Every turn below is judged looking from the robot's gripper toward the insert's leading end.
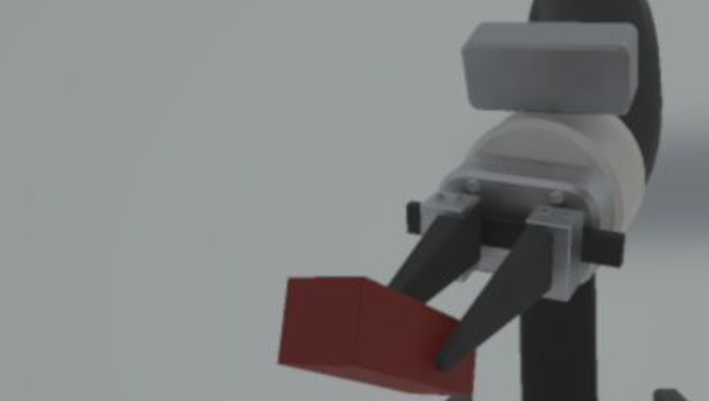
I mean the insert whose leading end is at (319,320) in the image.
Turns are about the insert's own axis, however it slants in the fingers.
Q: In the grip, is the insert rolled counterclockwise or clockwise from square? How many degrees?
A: Clockwise, 9°
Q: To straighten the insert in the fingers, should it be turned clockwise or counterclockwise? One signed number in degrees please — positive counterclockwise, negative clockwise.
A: 9
